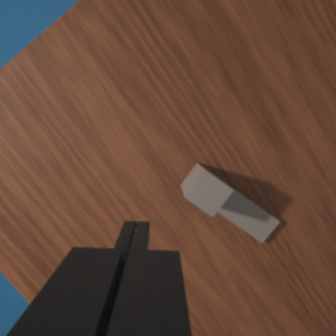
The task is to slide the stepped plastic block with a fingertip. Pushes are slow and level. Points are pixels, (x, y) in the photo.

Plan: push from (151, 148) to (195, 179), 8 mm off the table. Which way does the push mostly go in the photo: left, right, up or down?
right

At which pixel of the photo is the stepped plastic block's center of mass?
(215, 194)

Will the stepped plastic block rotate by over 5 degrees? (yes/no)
no
